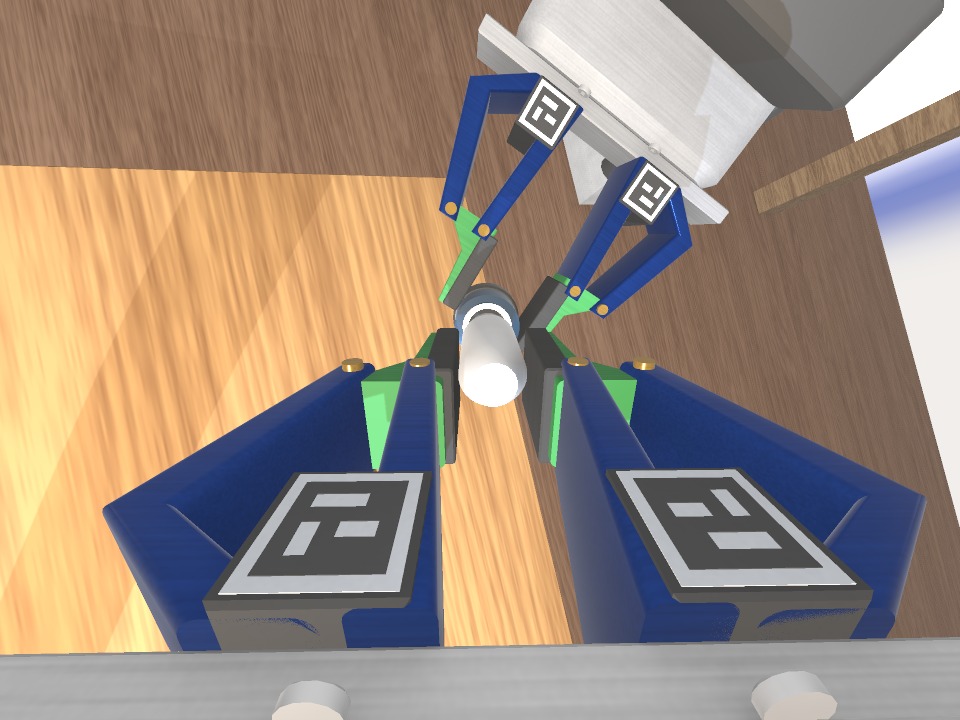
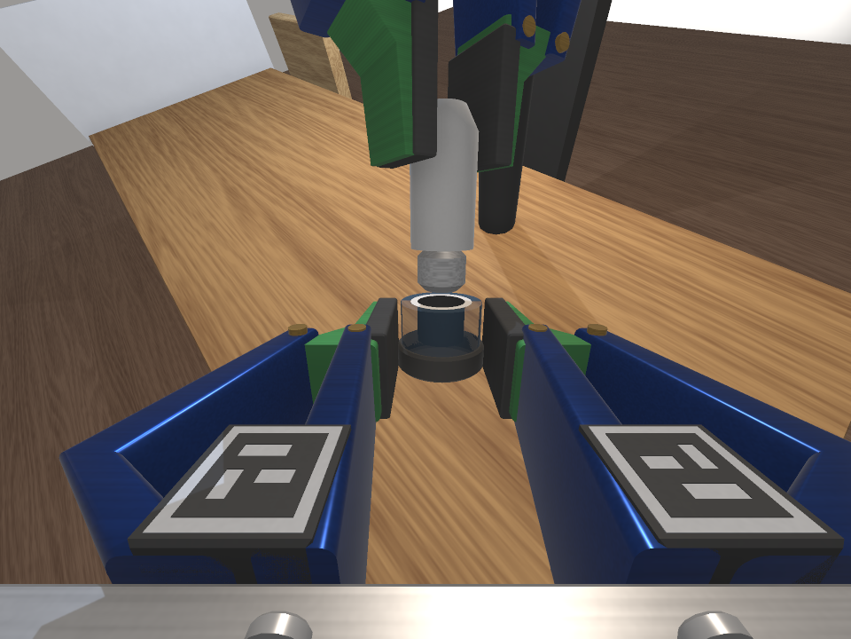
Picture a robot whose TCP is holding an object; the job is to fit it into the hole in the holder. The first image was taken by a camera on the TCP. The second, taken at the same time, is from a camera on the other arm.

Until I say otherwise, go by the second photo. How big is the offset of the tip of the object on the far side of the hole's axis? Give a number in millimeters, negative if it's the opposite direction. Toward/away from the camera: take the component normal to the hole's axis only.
0
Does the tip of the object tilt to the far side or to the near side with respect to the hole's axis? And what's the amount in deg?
0°
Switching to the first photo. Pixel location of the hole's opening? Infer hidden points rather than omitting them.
(487, 327)
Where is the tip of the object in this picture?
(487, 330)
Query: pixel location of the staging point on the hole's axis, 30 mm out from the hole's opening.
(490, 350)
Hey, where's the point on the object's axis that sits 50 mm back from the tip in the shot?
(493, 378)
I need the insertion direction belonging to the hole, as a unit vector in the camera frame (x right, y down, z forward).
[-0.02, -0.36, 0.93]
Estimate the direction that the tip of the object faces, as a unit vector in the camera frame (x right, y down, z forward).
[-0.01, -0.36, 0.93]
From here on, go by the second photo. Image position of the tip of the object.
(441, 289)
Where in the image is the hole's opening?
(441, 301)
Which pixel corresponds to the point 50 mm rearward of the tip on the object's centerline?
(443, 126)
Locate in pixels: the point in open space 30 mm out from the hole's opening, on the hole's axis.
(442, 211)
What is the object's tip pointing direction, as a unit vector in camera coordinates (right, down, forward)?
[0.00, 0.95, 0.31]
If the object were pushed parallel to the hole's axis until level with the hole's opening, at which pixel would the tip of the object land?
(441, 301)
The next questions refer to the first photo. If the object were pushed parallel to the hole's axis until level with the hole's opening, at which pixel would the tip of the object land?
(487, 327)
